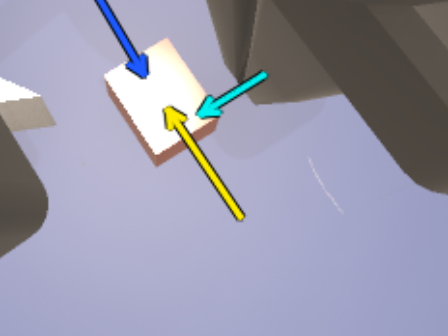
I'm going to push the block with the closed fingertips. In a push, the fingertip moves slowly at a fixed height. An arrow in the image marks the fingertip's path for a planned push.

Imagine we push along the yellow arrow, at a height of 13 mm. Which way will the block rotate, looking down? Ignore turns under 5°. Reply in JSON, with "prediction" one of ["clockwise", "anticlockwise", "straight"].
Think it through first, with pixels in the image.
The push goes from [240, 217] to [168, 110].
In the image, it goes mostly up.
The center of mass is at [161, 104]. Projected to the push's height, it's at [161, 99].
The push's line passes through the center of mass.
Pushing up, through the center of mass, slides it with almost no turn.
Answer: {"prediction": "straight"}
